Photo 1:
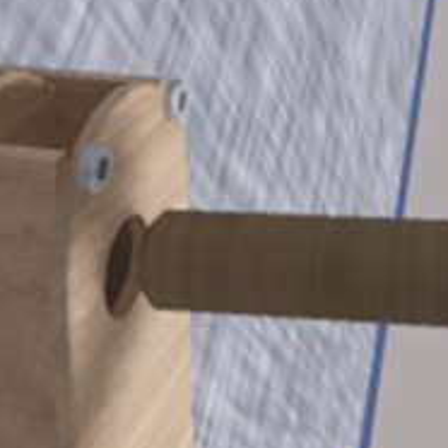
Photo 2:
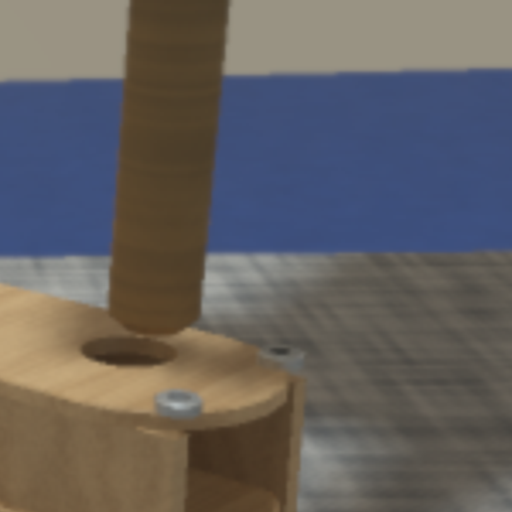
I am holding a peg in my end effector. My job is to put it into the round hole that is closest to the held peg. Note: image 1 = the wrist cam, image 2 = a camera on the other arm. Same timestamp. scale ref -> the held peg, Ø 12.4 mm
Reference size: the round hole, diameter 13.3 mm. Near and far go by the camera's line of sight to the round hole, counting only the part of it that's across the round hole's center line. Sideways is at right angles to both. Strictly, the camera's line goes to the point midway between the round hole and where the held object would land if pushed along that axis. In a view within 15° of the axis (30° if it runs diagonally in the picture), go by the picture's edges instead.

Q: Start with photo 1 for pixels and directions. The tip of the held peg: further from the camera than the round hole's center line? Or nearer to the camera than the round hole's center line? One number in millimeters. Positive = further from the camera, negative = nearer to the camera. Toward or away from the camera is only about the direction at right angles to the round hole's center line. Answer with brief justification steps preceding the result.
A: Photo 1: leading end at [149, 258], round hole at [127, 265]
Photo 2: leading end at [152, 325], round hole at [128, 351]
Let g be the gap along the axis, d the offset away from photo 1's camera, and s the offset downward in photo 1
s ≈ -1.3 mm
In photo 1 it looks 2.5 mm out along the axis: 0.92 g + 0.4 d = 2.5
In photo 2 it looks 3.0 mm across the axis (right is positive): -0.9 d - 0.43 s = 3.0
Solving: g = 3.9 mm, d = -2.7 mm
=> -2.7
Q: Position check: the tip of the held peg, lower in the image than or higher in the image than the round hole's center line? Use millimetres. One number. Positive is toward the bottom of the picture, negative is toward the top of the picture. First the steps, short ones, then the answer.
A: Leading end at [149, 258], round hole at [127, 265]
Gap along the axis ≈ 4.0 mm
Pushed straight in, it lands at [121, 254]
Its miss has a component of 10.4 px toward the top of the picture
Scale that way ≈ 8.18 px/mm
Offset = 10.4 / 8.18 = 1.3 mm
=> -1.3
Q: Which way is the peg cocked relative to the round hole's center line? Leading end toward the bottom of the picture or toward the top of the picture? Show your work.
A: Leading end at [149, 258]
30 mm back along its center line: [375, 269]
If it were straight, that would be at [374, 286]
The difference has a component of 17.6 px toward the top of the picture
At about 8.67 px/mm, that's 17.6 / 8.67 = 2.0 mm
Its back end leans asin(2.0 / 30) = 4° that way, so its leading end points toward the bottom of the picture
=> Down
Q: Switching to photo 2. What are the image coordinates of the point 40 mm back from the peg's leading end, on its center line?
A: [176, 38]
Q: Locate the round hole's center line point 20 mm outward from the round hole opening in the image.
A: [134, 212]
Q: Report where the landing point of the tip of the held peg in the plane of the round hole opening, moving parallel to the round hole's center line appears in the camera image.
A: [151, 352]
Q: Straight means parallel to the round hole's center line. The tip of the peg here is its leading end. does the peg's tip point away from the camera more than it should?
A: yes
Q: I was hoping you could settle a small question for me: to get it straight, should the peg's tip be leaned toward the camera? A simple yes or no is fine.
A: Yes
